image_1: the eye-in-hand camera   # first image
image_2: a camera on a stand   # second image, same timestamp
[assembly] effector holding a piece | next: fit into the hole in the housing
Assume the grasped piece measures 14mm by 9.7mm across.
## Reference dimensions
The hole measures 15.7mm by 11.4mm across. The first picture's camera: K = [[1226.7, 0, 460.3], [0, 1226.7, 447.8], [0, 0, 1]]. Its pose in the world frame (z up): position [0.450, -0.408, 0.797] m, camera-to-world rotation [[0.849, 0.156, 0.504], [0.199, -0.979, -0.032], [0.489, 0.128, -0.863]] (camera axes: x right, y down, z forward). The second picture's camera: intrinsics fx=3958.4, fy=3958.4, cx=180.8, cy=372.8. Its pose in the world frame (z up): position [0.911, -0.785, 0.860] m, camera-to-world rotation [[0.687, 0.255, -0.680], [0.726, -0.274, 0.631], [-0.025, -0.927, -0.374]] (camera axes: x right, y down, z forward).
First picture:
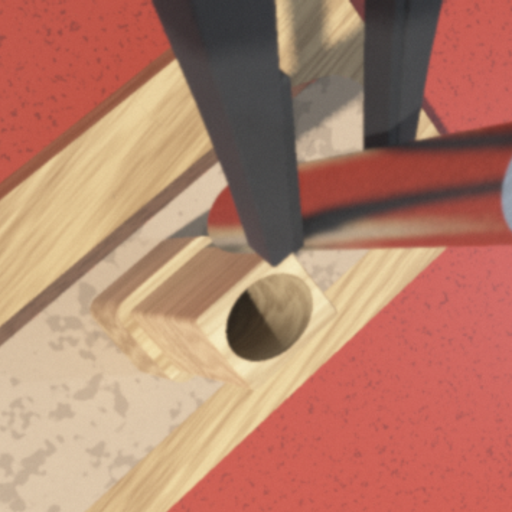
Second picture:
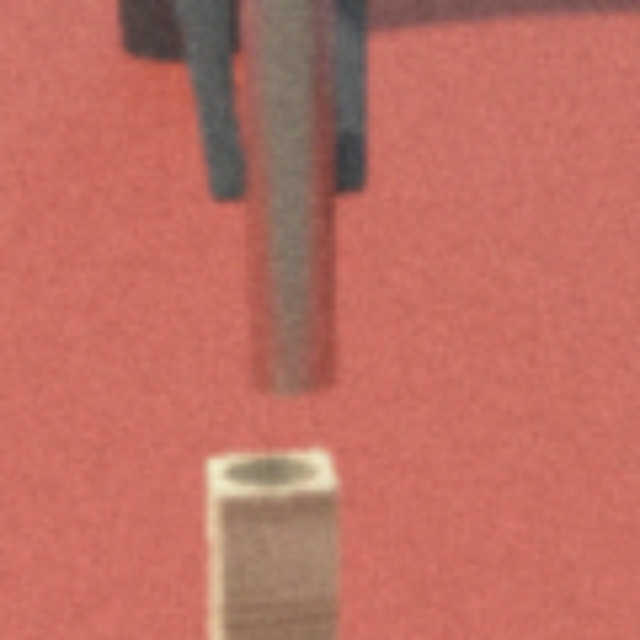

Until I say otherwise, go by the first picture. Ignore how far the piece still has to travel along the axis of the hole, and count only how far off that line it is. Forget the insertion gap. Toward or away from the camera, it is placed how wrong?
Too much toward the camera
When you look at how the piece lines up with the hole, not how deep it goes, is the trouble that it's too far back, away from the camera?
No
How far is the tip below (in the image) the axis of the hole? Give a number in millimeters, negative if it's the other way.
-15.2
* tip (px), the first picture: (249, 211)
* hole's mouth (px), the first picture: (270, 317)
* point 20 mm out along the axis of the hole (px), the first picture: (321, 322)
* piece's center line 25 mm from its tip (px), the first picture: (318, 204)
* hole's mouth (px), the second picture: (272, 471)
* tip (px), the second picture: (293, 384)
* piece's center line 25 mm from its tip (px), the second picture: (290, 232)
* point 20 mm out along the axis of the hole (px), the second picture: (269, 349)
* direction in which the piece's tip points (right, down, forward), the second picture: [0.03, 0.93, 0.37]
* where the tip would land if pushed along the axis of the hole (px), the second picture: (293, 430)
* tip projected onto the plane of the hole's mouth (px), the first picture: (231, 213)
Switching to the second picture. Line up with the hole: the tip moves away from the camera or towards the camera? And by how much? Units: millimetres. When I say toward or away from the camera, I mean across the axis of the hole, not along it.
15.9 mm towards
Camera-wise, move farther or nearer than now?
Nearer
